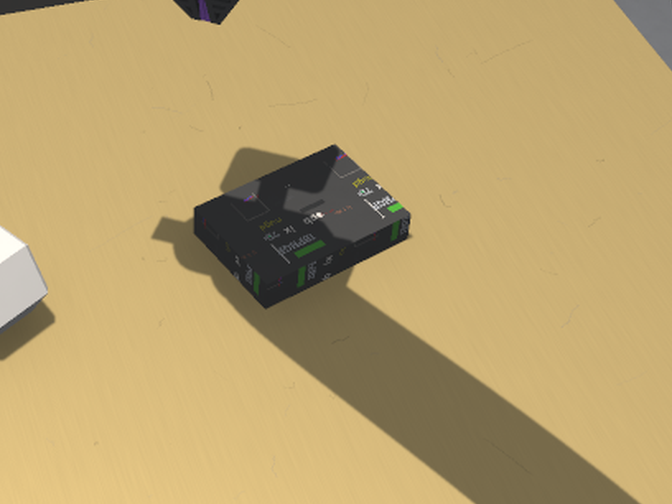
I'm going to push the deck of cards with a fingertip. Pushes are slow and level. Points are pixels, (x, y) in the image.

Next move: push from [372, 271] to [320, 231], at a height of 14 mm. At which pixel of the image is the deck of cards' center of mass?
[301, 223]

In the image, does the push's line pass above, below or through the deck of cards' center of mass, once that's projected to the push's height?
Through it

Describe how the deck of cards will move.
It slides along with almost no turn.
